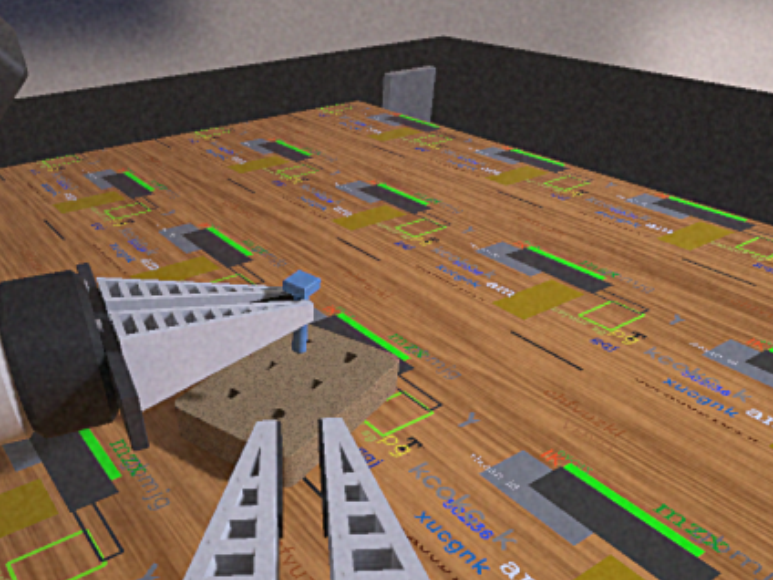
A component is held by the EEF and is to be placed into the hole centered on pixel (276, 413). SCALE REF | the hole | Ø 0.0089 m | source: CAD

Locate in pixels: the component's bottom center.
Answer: (299, 350)
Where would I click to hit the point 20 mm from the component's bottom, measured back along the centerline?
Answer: (300, 313)
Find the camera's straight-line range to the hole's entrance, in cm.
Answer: 31.6 cm
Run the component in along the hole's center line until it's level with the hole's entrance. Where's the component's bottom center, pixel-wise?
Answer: (299, 407)
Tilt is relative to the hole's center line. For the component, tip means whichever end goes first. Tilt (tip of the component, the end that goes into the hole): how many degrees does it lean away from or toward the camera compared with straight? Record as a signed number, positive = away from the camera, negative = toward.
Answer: 5.9°
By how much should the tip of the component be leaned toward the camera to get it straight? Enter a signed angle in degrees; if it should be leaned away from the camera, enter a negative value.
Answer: 5.9°
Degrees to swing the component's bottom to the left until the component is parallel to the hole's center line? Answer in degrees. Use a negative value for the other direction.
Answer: -2.3
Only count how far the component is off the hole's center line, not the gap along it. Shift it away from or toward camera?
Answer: Toward
